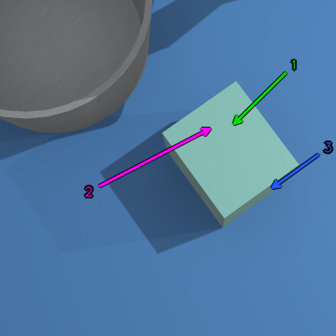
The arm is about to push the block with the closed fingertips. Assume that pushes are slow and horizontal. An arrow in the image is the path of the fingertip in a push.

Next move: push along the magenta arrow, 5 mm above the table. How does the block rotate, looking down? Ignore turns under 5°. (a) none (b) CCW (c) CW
c
